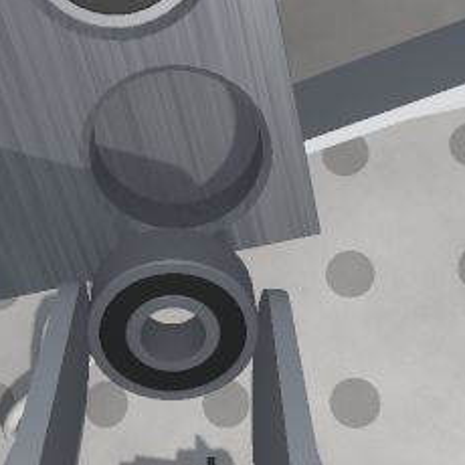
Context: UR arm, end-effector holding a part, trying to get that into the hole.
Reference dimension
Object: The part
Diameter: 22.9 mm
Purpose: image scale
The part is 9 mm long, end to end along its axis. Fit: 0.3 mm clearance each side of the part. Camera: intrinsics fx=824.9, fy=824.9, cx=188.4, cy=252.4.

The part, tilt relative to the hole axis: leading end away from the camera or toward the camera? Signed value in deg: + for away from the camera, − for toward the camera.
2
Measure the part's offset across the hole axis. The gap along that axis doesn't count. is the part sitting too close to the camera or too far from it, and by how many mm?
too far from the camera, 19.2 mm
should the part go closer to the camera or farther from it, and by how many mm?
closer to the camera, 19.2 mm
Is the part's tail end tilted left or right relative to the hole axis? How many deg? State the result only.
right, 2°
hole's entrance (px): (175,158)
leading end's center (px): (172,298)
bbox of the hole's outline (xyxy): [88, 74, 263, 232]
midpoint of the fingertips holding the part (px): (172,323)
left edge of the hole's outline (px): (88,155)
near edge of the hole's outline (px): (178,74)
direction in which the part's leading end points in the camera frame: [-0.03, -0.51, 0.86]
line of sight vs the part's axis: 34°
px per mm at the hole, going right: 7.5
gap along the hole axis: 5.6 mm
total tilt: 3°
